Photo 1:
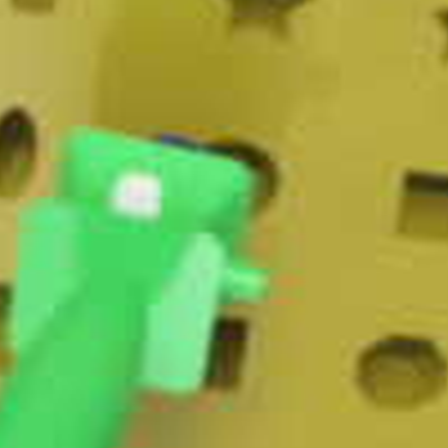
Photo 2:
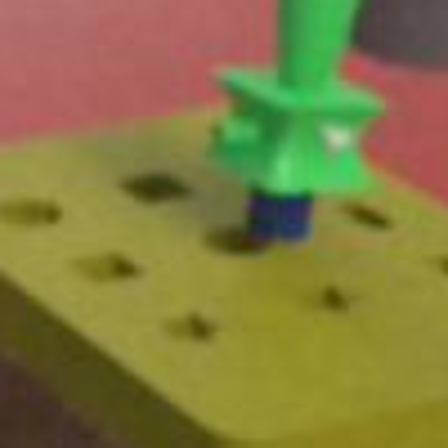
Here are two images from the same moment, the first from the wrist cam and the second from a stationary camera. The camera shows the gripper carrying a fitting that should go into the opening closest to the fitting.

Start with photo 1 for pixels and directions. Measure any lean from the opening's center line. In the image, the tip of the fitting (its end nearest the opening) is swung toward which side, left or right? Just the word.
right
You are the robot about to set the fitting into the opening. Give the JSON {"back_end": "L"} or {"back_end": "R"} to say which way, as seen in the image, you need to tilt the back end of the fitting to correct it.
{"back_end": "R"}
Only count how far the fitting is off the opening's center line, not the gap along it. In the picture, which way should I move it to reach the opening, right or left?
right
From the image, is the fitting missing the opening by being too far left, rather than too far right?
Yes
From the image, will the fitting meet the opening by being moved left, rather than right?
No
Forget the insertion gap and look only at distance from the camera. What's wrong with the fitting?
Too close to the camera.
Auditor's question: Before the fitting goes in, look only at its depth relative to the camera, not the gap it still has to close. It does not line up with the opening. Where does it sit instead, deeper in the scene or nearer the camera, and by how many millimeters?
Nearer the camera, 0.9 mm
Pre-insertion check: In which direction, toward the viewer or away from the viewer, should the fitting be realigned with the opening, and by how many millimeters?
Away from the viewer, 0.9 mm
